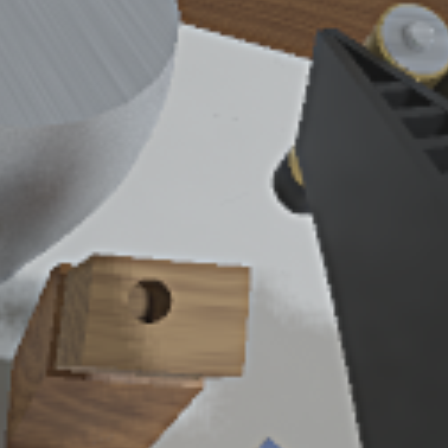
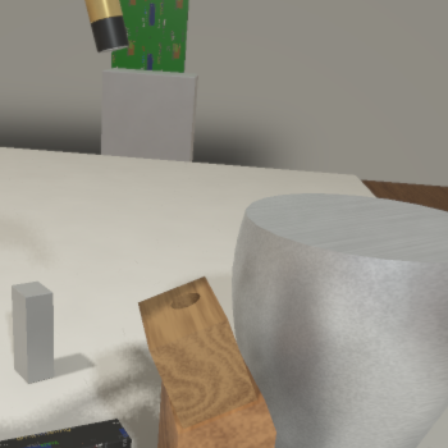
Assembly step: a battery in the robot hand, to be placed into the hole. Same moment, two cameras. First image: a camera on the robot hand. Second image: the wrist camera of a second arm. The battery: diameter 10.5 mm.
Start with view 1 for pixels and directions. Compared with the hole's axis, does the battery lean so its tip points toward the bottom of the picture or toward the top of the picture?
down

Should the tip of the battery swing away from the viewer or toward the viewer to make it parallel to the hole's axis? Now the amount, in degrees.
toward, 1.5°
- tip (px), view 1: [302, 185]
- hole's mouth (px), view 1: [149, 300]
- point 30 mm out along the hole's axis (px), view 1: [188, 286]
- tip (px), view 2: [113, 49]
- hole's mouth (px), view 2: [185, 300]
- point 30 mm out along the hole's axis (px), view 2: [157, 229]
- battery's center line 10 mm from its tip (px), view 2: [105, 16]
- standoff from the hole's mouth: 90 mm
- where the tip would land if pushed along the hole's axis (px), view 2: [204, 291]
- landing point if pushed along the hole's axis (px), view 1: [146, 269]
